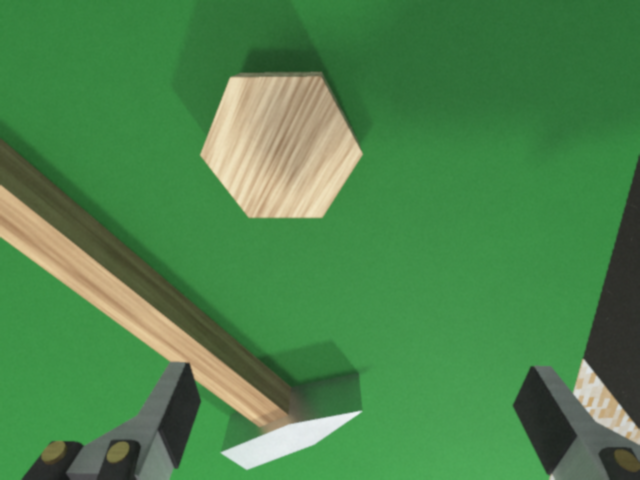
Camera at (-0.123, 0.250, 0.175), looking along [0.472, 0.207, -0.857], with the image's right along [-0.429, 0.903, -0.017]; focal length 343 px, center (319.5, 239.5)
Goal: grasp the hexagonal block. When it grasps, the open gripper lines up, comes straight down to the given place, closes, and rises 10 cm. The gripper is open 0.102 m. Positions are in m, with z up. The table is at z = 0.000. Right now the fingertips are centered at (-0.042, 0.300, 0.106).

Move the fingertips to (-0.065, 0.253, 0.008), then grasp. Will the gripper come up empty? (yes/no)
no
